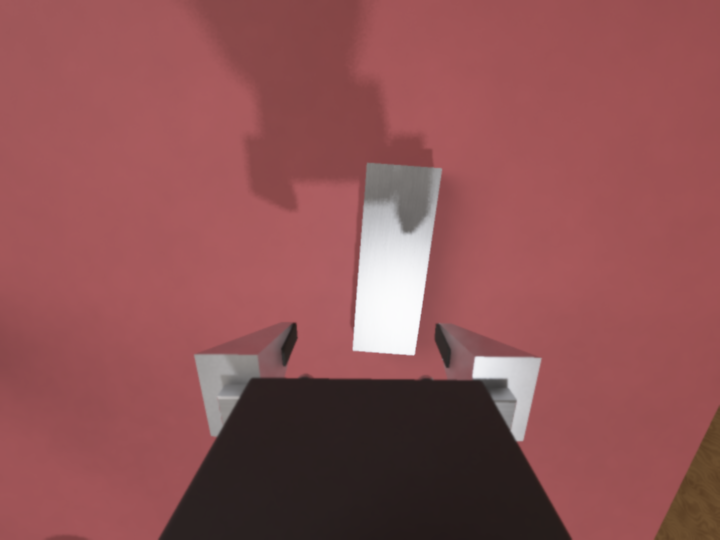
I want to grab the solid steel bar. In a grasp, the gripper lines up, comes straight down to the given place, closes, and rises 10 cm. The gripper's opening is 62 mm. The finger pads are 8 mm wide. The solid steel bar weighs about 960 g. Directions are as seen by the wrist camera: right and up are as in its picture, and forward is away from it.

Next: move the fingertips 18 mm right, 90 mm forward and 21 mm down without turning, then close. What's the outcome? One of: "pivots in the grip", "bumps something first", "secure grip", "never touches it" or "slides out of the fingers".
pivots in the grip

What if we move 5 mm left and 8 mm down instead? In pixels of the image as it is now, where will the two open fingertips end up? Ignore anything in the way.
(285, 348) and (423, 350)

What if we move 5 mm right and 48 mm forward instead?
(322, 314) and (423, 314)

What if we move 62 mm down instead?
(297, 467) and (434, 469)

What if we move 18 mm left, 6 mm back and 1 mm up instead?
(252, 329) and (396, 330)
